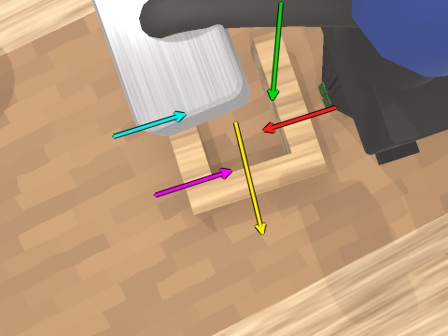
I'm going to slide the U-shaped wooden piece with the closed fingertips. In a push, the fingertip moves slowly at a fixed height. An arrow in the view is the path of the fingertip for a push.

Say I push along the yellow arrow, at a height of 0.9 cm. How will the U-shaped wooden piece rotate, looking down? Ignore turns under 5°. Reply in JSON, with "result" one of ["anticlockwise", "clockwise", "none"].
{"result": "none"}
